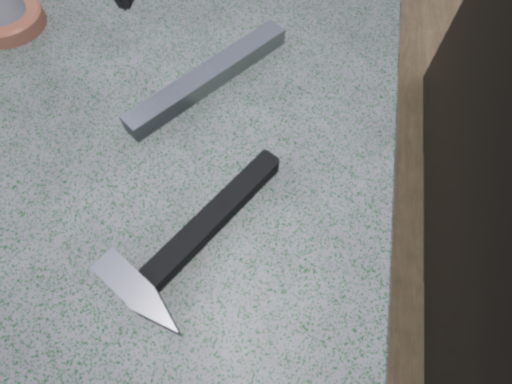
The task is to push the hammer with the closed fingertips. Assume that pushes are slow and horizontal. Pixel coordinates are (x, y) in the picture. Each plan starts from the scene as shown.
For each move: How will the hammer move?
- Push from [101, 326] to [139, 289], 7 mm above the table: It slides along with almost no turn.
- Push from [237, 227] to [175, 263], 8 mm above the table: It slides, and turns counterclockwise by about 15° (seen from above).
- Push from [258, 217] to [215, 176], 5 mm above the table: It slides, and turns counterclockwise by about 20° (seen from above).
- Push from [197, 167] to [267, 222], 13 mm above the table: It slides, and turns clockwise by about 30° (seen from above).
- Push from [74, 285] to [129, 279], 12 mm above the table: It slides, and turns clockwise by about 25° (seen from above).
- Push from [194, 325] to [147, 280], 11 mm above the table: It slides along with almost no turn.
